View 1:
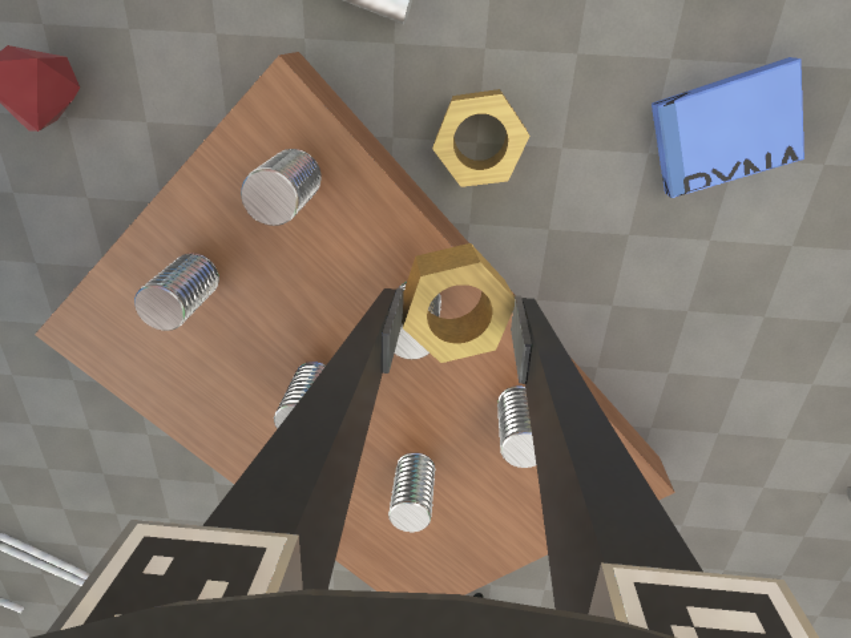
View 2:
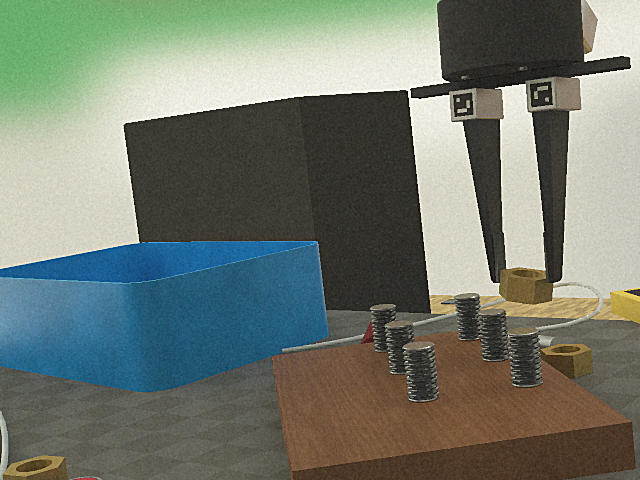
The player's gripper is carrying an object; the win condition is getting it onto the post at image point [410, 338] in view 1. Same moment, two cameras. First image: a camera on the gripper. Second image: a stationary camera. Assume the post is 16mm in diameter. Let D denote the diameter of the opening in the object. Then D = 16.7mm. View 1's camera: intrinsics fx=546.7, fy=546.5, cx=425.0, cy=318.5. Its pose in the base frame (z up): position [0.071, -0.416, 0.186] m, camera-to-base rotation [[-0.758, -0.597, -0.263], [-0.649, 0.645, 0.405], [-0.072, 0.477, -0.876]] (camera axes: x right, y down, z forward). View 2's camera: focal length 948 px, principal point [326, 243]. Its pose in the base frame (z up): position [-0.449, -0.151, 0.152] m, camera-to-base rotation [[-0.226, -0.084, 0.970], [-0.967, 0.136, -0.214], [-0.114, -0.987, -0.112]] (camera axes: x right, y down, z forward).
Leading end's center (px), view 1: [451, 291]
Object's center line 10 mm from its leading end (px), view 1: [457, 308]
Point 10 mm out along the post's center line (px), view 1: [407, 356]
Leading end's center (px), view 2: [525, 297]
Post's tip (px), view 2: [491, 311]
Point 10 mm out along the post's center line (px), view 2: [489, 293]
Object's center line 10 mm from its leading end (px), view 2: [526, 280]
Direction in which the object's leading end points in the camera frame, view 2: [-0.03, 0.98, 0.21]
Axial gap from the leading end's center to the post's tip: 4.0 mm
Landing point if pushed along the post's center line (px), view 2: [525, 304]
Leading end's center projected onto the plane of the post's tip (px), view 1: [452, 285]
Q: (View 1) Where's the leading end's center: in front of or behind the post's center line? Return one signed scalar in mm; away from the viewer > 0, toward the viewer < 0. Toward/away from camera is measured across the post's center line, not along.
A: -19.0
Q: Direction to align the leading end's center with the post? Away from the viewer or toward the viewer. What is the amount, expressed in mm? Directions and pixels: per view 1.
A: Away, 19.0 mm
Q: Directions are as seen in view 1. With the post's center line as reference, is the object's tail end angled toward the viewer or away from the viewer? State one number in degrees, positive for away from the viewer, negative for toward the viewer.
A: -1.5
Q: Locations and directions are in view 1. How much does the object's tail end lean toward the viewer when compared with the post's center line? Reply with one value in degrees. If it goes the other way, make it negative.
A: 1.5
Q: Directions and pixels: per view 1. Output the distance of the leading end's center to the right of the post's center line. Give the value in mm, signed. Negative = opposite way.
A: 9.8
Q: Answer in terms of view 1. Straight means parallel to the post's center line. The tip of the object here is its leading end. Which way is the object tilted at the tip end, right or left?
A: Left
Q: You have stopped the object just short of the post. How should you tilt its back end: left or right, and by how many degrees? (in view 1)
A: Left, 10.2°
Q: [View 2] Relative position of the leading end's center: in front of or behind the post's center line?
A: Behind
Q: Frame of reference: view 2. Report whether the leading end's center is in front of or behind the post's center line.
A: Behind
